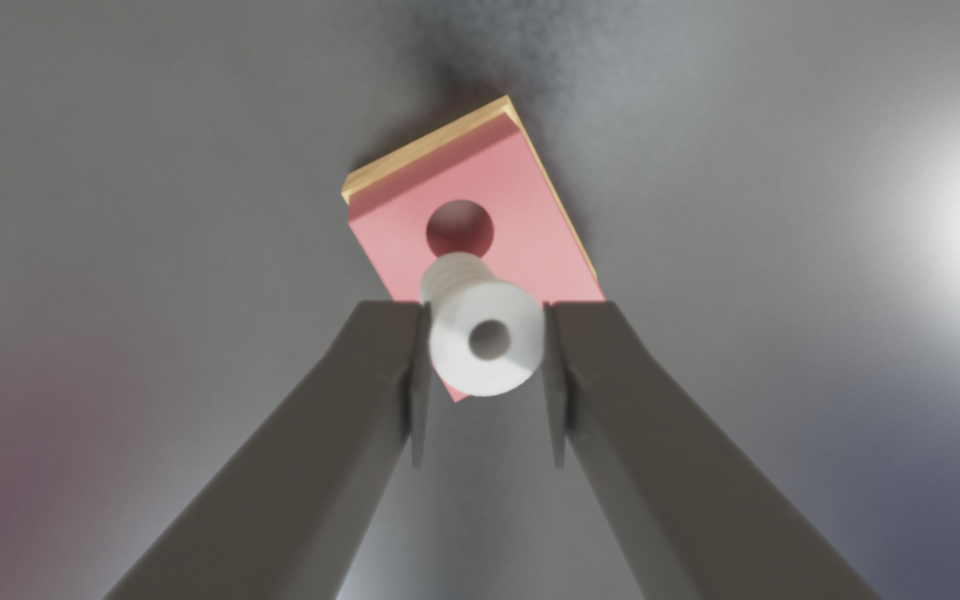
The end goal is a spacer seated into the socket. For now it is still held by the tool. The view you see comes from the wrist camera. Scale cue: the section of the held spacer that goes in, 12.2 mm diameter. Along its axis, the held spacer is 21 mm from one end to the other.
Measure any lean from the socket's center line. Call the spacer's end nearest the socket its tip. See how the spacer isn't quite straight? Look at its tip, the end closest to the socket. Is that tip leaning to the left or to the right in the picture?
Left
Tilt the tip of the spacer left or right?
Right
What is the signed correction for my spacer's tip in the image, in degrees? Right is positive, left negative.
7°
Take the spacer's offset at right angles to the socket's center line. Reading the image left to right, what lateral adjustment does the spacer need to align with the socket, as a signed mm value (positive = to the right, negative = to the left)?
+3 mm
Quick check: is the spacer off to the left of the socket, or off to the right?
It's off to the left.
